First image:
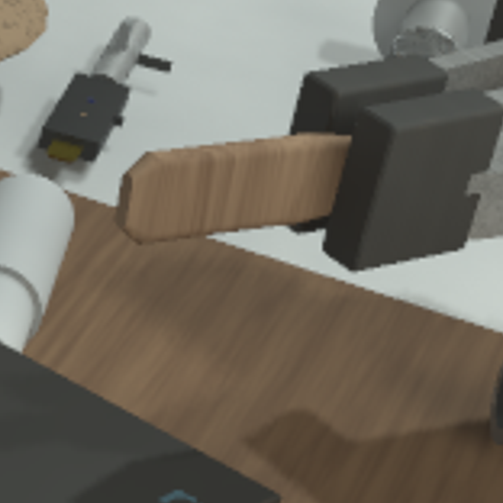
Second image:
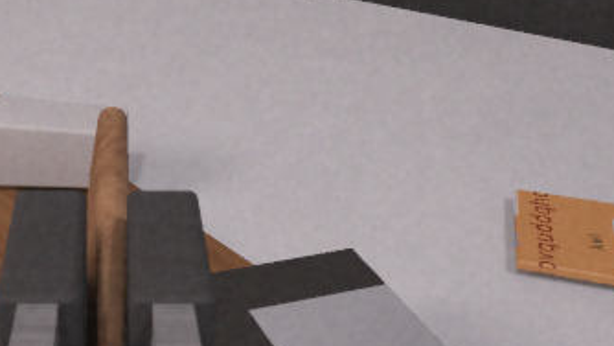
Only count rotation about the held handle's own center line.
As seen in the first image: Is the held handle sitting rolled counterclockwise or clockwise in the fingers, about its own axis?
Counterclockwise
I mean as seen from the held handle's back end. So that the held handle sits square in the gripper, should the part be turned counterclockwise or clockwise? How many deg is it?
Counterclockwise, 8 deg
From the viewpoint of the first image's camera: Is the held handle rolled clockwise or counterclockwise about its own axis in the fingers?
Counterclockwise
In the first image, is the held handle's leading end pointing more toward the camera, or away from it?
Toward
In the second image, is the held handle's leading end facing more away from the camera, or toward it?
Away
